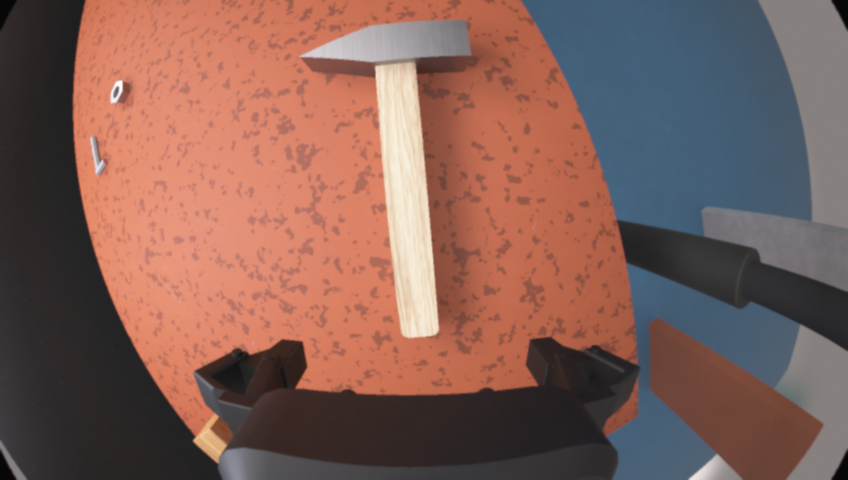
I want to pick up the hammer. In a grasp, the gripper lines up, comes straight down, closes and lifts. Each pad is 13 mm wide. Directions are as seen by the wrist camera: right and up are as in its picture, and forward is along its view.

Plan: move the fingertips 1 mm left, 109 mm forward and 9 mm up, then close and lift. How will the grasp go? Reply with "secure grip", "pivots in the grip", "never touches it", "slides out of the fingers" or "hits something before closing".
pivots in the grip
